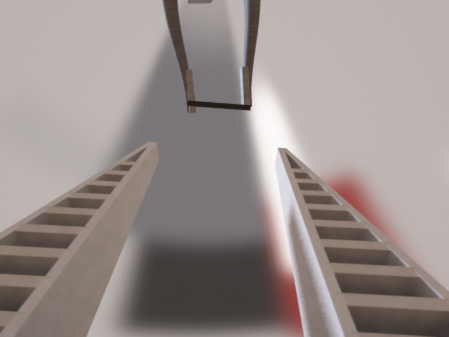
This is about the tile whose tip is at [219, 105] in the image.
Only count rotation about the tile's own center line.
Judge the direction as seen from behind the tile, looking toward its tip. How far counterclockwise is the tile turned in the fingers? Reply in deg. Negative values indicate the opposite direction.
8
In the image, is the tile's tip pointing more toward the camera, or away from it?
Toward
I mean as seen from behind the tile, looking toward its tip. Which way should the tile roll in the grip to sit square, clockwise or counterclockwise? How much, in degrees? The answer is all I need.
Clockwise, 8°
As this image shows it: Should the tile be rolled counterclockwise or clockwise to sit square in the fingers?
Counterclockwise
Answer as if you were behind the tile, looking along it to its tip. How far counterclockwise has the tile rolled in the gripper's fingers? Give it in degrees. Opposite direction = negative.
8
